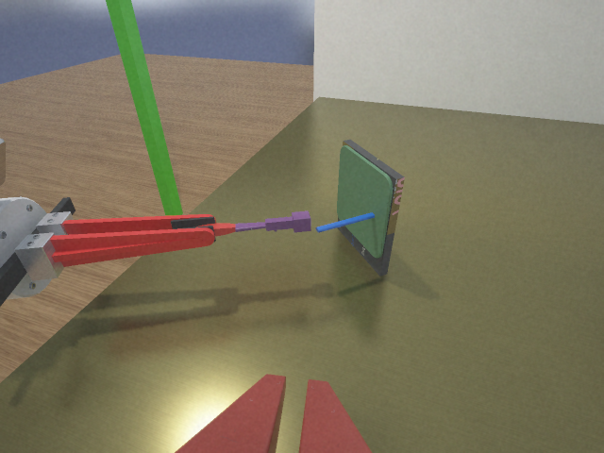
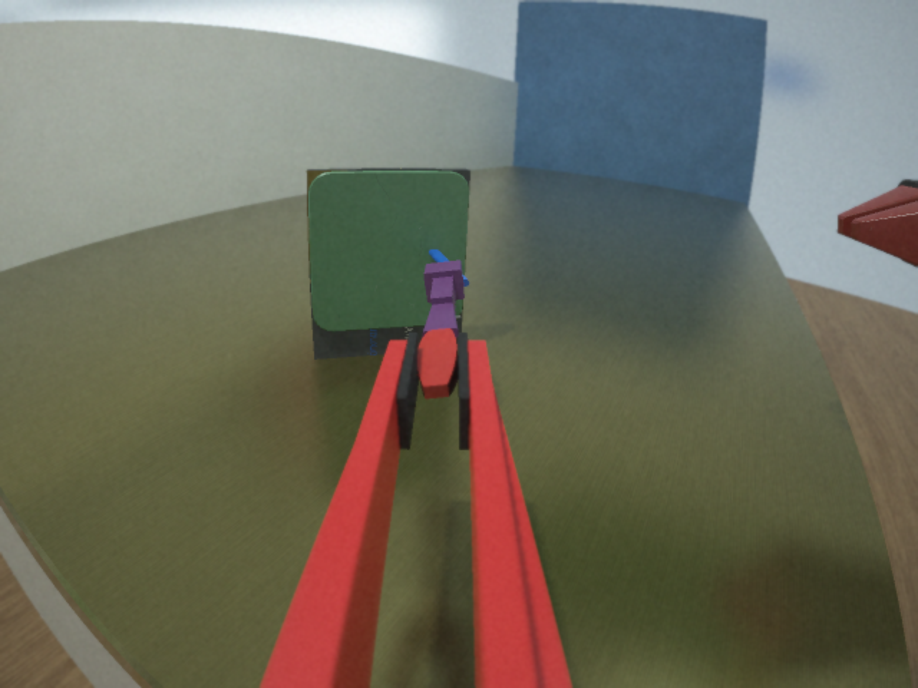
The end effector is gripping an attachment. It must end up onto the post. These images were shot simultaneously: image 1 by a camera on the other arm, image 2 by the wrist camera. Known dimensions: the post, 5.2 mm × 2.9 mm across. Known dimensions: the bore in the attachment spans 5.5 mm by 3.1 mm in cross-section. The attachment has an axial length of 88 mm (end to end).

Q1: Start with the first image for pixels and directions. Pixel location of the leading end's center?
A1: (309, 220)

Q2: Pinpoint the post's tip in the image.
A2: (317, 230)

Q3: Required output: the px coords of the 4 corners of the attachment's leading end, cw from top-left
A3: (308, 210), (310, 217), (311, 231), (308, 223)

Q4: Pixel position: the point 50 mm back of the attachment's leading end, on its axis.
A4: (243, 227)

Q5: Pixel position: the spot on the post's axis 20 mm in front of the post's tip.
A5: (292, 236)

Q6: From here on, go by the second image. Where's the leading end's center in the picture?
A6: (444, 275)

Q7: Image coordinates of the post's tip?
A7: (463, 283)

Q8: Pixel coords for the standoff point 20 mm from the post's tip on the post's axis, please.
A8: (478, 299)

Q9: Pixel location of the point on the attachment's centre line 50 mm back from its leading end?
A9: (441, 326)

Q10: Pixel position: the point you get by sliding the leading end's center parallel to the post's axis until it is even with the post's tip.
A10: (443, 274)

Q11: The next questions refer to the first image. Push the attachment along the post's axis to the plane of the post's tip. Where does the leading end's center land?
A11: (312, 220)

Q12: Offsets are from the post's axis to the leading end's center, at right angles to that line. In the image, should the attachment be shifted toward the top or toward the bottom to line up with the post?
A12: Toward the bottom

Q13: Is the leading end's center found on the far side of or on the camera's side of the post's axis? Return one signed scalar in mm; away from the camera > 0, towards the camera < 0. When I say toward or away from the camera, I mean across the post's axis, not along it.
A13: +3.9

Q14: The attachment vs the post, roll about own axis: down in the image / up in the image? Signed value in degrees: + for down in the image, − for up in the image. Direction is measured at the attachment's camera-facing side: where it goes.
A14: -9

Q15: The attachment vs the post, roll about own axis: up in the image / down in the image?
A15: up

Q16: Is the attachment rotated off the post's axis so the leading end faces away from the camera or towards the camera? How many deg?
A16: towards, 13 degrees

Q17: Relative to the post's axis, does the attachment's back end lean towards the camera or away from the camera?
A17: away

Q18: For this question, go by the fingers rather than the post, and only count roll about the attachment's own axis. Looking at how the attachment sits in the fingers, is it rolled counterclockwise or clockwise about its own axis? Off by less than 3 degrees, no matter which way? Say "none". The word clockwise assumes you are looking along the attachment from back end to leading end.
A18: counterclockwise

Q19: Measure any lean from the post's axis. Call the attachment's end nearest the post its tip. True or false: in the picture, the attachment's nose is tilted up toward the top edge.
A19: False

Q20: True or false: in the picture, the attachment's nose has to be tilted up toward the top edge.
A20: True

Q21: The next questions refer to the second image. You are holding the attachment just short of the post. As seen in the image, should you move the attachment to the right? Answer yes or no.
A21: Yes
